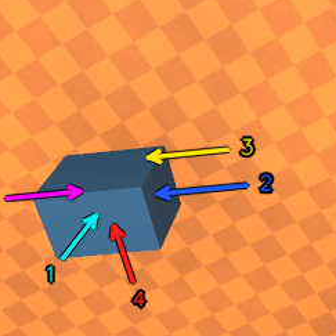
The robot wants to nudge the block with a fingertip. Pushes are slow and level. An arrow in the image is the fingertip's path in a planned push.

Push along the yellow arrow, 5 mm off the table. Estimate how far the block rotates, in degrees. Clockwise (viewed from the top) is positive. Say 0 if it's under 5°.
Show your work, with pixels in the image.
The push goes from (227, 149) to (148, 157).
In the image, it goes mostly left.
The center of mass is at (111, 201). Projected to the push's height, it's at (120, 186).
The push's line passes above the center of mass.
Pushing left, above the center of mass, turns it counterclockwise.
Answer: -9
